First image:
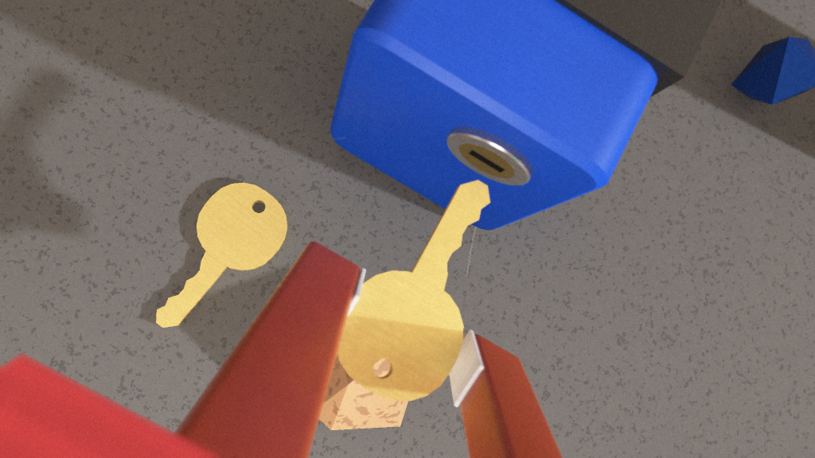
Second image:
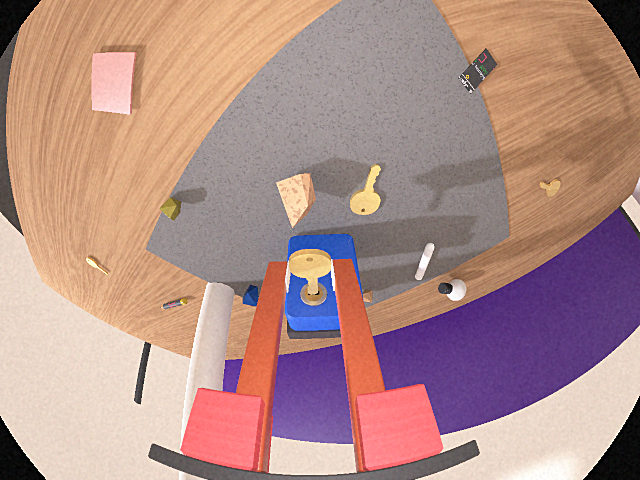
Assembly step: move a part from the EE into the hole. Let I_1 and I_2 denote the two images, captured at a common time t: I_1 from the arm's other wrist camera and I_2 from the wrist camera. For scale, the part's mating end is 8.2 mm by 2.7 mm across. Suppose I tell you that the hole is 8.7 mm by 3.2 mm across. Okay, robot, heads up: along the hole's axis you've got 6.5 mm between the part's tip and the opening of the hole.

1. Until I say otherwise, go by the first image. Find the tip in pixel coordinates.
(481, 184)

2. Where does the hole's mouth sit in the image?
(486, 161)

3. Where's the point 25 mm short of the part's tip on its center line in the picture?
(427, 282)

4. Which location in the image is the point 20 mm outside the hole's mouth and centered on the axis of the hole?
(445, 236)

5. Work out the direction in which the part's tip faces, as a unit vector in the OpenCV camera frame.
[0.48, -0.86, 0.20]

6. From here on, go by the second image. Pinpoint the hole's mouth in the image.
(313, 293)

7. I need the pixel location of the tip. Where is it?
(312, 293)

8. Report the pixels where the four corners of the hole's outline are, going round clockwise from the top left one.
(308, 291), (319, 291), (319, 294), (308, 295)

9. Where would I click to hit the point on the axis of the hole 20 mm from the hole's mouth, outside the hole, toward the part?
(312, 279)

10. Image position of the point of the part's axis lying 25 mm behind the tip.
(311, 275)

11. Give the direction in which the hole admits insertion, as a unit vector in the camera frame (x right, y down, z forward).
[0.03, 0.67, 0.75]

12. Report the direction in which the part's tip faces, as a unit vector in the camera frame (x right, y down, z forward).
[0.03, 0.67, 0.75]

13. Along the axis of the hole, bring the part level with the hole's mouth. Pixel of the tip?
(312, 296)

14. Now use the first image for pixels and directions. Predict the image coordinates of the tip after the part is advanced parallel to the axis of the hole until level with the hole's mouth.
(494, 159)

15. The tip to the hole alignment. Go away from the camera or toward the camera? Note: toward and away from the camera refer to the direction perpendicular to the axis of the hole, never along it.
away

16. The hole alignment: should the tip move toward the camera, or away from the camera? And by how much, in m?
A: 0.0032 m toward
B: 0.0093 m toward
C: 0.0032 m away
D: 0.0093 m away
C

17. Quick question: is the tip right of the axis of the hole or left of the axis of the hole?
right

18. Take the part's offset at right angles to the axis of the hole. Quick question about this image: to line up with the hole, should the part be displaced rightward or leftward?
It should be displaced leftward.

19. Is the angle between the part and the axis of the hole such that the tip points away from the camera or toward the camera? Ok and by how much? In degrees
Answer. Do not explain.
0°
